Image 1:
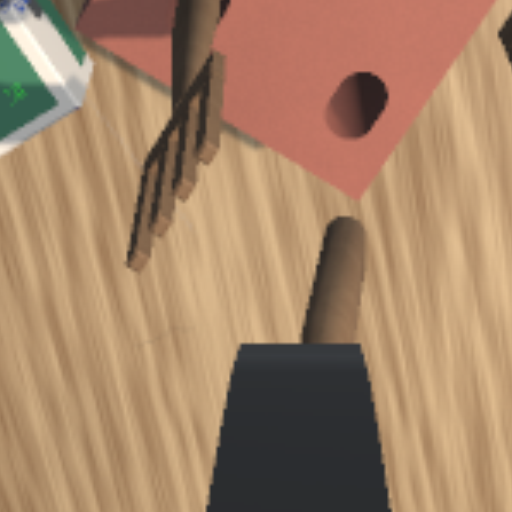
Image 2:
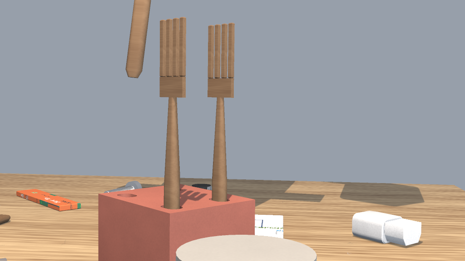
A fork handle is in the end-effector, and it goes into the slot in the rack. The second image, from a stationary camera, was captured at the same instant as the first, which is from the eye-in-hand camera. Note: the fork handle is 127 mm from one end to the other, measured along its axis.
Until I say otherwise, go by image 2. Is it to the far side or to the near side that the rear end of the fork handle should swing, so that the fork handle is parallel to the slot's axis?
near side

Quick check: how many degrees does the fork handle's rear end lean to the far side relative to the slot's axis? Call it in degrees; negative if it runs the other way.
2.8

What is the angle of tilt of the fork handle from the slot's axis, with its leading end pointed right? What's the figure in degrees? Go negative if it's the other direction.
-6.9

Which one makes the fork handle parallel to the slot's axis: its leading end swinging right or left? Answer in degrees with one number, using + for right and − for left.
6.9

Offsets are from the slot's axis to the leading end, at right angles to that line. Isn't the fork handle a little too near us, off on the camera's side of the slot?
No

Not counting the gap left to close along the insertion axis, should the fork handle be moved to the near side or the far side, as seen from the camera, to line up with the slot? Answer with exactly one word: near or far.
near

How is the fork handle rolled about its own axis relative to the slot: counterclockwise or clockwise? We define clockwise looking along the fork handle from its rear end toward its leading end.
counterclockwise

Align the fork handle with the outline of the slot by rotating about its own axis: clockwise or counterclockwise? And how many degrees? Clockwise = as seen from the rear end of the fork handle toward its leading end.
clockwise, 33.8 degrees

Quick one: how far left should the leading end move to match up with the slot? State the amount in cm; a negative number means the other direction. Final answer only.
0.31

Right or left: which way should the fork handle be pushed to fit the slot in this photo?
It should be pushed to the left.
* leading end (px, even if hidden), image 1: (346, 241)
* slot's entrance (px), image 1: (356, 106)
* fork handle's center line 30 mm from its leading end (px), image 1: (333, 313)
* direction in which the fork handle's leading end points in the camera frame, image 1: [0.05, -0.42, 0.91]
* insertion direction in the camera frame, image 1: [-0.04, -0.50, 0.87]
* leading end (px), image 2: (132, 77)
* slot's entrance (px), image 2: (127, 195)
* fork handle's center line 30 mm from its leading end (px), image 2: (139, 22)
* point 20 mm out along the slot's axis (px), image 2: (127, 158)
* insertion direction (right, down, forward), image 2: [-0.01, 1.00, 0.06]
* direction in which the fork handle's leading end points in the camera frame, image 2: [-0.12, 0.99, -0.01]
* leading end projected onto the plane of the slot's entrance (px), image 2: (132, 194)
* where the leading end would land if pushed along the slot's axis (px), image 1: (331, 97)

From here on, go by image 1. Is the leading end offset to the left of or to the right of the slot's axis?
left

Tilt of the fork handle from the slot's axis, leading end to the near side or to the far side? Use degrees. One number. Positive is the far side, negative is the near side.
5.8

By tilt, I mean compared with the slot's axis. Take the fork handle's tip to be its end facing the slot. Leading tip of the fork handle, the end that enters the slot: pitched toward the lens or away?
Away
